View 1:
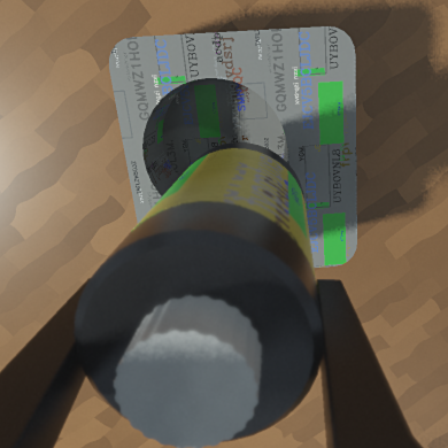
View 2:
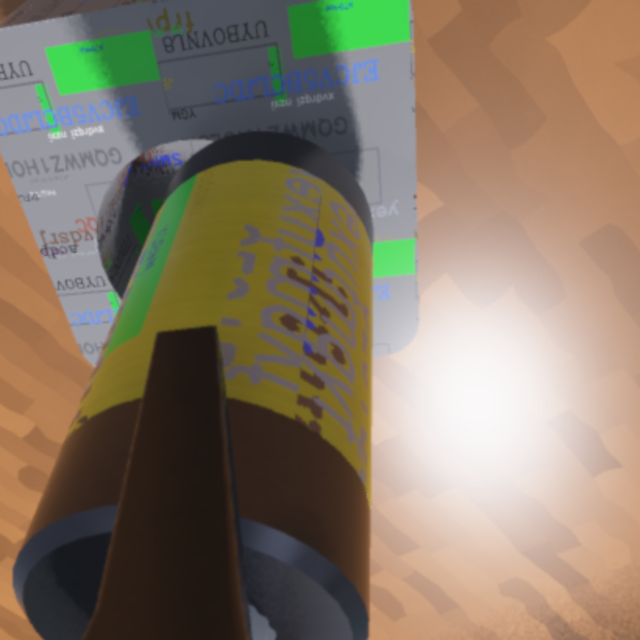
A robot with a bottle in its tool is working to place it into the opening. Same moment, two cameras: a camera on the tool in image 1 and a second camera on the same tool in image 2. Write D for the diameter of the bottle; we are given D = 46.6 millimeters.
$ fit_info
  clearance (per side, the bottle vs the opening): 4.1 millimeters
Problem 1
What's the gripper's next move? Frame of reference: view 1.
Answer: Tilt the bottle's rear end 2° right, pivoting on its leading end. Shift the bottle 9.8 mm left and 16.9 mm up in the image. Then push it straight in.
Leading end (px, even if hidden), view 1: (242, 204)
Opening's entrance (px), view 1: (216, 154)
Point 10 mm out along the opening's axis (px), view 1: (213, 159)
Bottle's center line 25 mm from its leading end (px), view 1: (236, 225)
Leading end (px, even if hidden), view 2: (266, 234)
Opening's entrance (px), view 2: (207, 254)
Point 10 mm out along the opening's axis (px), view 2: (200, 275)
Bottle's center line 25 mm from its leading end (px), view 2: (253, 299)
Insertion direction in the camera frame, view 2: [0.12, -0.70, 0.70]
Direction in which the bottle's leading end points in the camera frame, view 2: [0.12, -0.73, 0.67]
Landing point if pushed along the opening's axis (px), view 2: (271, 211)
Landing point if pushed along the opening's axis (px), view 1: (243, 196)

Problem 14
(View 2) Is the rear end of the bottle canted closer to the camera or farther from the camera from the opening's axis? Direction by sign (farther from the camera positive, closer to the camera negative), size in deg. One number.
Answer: 2

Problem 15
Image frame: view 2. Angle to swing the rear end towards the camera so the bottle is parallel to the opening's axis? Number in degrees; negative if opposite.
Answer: 2
